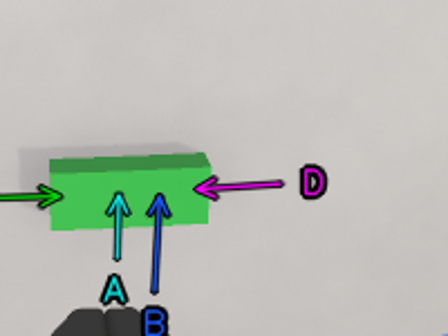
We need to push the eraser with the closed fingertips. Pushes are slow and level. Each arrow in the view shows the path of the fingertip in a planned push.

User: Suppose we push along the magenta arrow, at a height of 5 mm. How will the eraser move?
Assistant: It slides along with almost no turn.
